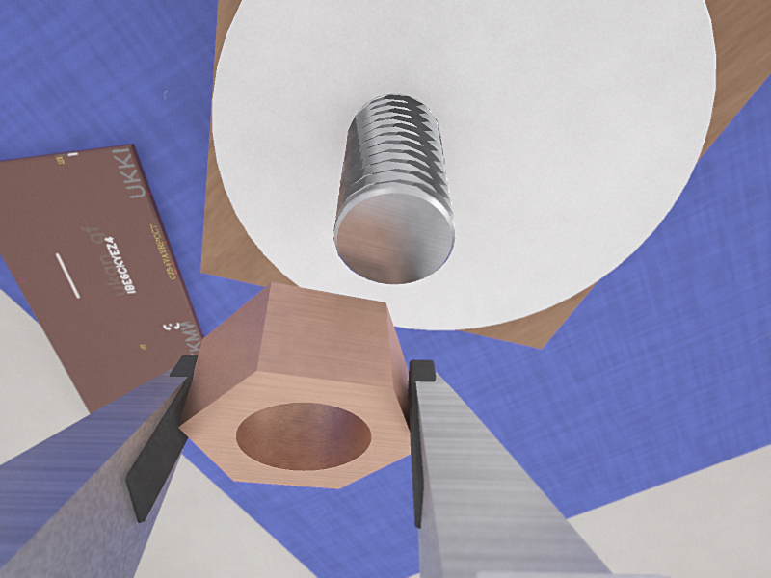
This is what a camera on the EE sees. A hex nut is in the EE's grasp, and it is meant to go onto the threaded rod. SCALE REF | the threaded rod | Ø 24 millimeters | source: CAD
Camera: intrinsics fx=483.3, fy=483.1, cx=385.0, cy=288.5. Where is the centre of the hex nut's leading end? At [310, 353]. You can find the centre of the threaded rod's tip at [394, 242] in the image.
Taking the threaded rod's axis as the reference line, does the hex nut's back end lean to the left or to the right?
Right
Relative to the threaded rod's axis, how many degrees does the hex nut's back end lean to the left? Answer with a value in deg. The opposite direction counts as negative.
-4
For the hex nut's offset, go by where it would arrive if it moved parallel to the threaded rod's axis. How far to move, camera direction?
27.2 mm toward the camera.
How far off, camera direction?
27.2 mm too far from the camera.
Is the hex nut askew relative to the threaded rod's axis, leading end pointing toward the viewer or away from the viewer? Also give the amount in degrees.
0°
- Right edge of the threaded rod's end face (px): [450, 248]
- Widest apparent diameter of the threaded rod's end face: 115 px
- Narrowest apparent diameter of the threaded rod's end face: 91 px
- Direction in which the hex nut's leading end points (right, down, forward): [-0.06, -0.69, 0.72]
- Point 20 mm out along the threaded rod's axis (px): [394, 319]
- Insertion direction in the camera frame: [0.01, -0.68, 0.73]
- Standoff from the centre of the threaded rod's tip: 6.5 mm
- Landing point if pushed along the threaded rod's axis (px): [314, 331]
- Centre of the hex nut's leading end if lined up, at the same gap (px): [394, 264]
